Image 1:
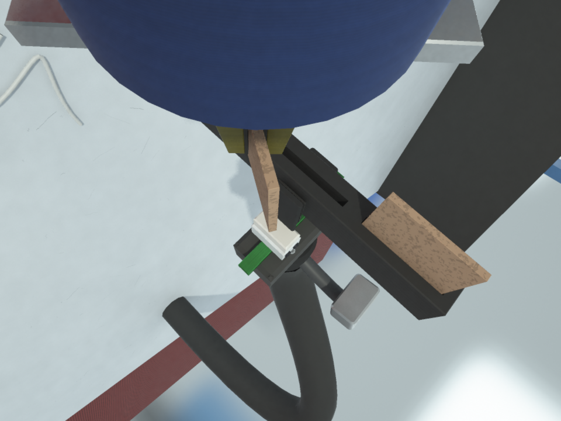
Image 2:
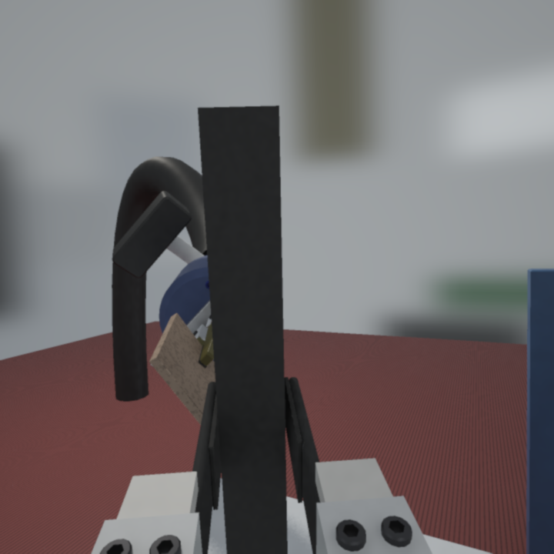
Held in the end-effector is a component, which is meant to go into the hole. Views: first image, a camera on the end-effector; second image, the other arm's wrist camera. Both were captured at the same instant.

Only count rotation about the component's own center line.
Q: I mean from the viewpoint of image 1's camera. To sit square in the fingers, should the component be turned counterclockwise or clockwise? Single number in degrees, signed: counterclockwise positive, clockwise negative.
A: -14
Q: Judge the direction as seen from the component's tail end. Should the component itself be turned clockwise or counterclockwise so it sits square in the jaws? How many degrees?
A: Clockwise, 14°
